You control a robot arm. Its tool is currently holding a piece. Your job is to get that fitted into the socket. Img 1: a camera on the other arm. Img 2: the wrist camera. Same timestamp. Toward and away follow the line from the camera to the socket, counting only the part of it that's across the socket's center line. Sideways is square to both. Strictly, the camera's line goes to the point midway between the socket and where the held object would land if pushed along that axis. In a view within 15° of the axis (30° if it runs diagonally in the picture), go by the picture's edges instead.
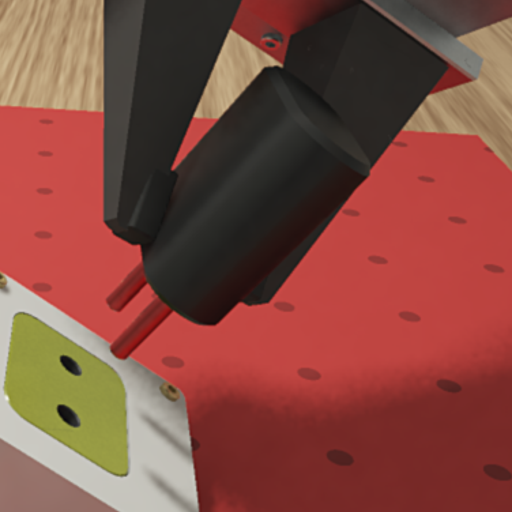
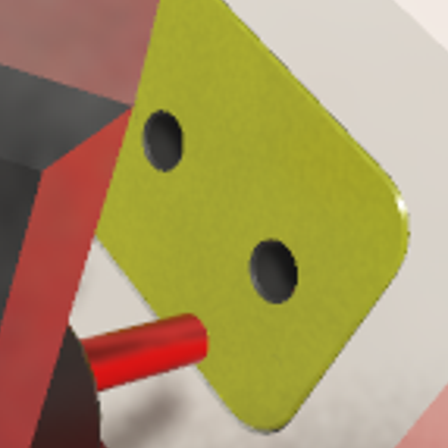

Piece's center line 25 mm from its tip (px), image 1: (196, 243)
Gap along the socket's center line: 15.0 mm
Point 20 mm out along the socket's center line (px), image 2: (51, 226)
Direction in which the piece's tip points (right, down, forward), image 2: [0.68, -0.17, 0.72]
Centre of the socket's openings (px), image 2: (216, 204)
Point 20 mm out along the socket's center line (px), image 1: (130, 326)

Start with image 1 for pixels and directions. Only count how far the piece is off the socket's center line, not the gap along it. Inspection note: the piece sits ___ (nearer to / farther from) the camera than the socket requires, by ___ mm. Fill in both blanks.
Farther from, 5.0 mm

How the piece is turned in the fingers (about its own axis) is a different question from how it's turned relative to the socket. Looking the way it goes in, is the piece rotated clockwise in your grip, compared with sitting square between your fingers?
Yes
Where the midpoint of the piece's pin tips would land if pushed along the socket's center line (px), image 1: (70, 375)
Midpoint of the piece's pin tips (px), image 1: (114, 329)
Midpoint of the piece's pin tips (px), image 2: (130, 261)

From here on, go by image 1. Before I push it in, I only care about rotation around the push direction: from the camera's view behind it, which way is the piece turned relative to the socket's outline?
Counterclockwise

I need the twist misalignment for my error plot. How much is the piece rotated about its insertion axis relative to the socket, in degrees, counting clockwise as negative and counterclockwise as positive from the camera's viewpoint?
2°
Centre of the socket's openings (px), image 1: (69, 389)
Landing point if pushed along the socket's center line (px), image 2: (248, 241)

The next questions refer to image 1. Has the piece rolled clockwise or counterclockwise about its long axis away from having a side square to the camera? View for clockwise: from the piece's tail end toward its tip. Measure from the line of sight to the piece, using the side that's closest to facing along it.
Counterclockwise

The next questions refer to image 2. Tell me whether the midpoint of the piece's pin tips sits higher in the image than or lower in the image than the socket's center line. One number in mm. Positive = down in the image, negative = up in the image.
+4.1

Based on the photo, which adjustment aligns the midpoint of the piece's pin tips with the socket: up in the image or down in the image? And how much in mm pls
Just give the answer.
4.1 mm up
